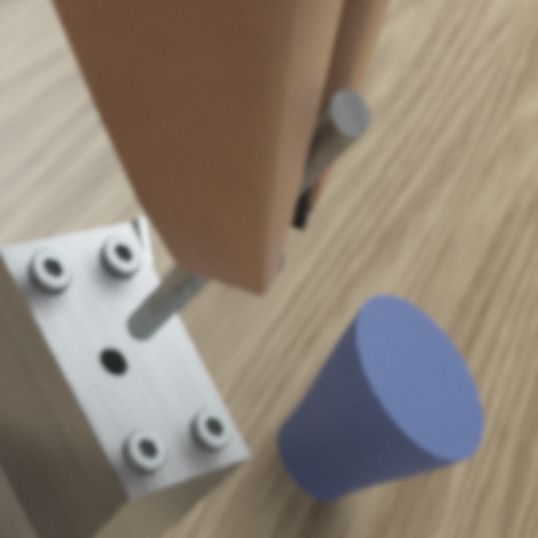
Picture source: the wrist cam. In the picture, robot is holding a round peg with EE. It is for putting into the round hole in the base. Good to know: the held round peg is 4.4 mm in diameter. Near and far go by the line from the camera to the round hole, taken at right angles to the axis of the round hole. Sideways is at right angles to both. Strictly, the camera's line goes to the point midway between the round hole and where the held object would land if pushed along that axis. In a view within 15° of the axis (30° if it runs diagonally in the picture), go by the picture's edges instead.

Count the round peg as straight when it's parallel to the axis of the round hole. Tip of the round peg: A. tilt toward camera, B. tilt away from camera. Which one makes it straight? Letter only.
A
